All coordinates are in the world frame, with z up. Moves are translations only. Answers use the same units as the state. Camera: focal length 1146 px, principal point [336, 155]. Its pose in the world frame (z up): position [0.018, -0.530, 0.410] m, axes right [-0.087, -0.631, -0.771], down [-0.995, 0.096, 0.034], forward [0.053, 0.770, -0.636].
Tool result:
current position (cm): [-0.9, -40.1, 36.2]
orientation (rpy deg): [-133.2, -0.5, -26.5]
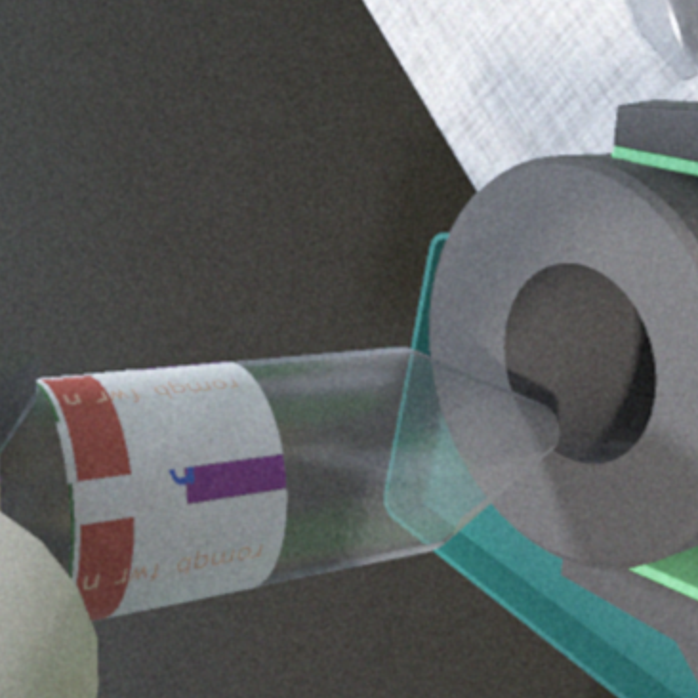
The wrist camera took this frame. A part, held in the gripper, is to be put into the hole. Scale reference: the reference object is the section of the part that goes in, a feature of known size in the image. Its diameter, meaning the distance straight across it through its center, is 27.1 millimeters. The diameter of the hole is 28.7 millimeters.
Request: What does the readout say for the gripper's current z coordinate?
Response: 36.2
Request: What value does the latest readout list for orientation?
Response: [-133.2, -0.5, -26.5]
